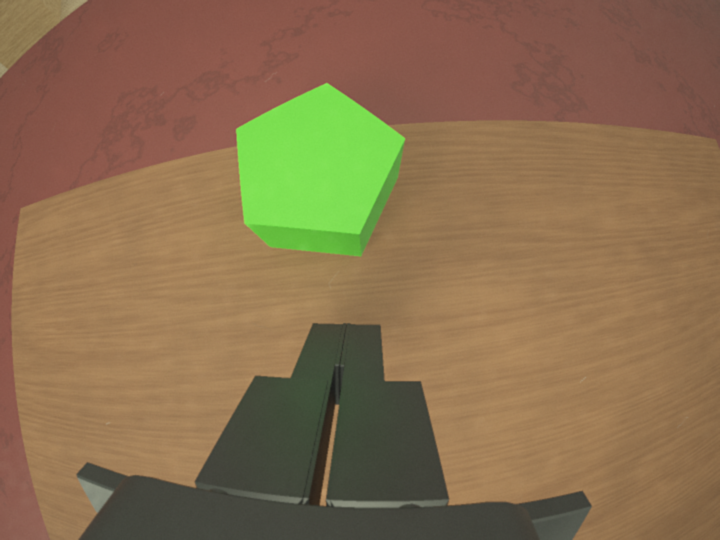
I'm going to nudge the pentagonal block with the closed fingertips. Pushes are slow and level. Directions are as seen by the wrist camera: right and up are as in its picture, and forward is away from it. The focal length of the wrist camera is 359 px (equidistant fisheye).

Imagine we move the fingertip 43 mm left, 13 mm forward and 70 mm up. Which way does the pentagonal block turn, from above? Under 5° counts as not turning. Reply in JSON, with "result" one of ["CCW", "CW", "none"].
{"result": "CW"}

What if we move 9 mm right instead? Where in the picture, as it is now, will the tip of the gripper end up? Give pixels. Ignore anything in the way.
(366, 339)
